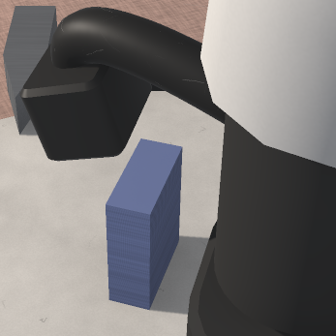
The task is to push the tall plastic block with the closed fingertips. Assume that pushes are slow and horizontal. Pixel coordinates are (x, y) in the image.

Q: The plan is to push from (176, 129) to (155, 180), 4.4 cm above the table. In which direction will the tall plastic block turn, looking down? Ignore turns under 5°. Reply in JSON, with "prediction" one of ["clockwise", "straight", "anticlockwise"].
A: {"prediction": "straight"}
